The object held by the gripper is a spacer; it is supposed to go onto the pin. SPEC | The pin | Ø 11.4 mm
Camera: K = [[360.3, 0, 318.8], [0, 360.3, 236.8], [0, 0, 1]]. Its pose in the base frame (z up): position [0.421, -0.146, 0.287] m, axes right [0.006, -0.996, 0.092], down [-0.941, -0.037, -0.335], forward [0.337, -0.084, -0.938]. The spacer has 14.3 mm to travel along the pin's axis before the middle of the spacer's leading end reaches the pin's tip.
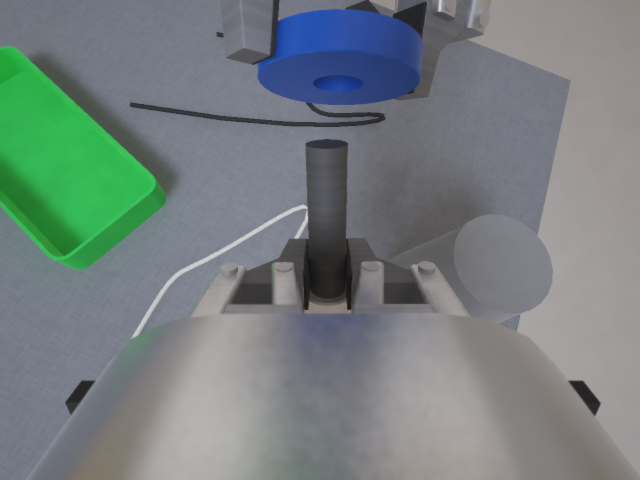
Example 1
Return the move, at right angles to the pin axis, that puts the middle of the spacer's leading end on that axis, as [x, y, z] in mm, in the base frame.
[-3.6, 3.5, 3.0]
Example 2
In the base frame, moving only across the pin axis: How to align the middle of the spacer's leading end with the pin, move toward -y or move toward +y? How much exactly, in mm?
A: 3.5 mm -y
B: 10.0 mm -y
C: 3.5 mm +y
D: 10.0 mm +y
C
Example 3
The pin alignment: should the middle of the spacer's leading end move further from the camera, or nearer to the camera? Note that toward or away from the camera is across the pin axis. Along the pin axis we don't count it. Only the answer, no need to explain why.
Nearer
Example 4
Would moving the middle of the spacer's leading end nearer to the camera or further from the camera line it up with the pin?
Nearer
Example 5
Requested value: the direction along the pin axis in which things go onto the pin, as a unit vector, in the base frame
[-0.68, -0.09, -0.73]
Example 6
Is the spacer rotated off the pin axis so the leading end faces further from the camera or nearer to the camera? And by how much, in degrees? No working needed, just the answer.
Nearer, 22°
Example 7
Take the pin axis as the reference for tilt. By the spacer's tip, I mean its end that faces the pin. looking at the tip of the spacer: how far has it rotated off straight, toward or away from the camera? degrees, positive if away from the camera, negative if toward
-22°
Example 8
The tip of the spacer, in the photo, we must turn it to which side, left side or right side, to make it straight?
right
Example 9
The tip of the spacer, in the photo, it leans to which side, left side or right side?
left
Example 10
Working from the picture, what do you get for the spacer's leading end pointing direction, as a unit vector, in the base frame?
[-0.90, -0.02, -0.43]
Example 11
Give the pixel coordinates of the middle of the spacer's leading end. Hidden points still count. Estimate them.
(338, 84)
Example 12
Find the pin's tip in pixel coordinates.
(326, 143)
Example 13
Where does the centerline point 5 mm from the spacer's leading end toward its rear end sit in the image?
(338, 64)
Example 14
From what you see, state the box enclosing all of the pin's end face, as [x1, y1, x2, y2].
[305, 139, 347, 148]
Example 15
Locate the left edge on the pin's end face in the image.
(305, 144)
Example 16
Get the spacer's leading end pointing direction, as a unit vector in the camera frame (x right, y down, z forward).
[-0.03, 0.99, 0.10]
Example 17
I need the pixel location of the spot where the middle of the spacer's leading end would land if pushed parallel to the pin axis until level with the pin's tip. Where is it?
(337, 139)
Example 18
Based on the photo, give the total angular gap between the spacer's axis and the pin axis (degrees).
22°
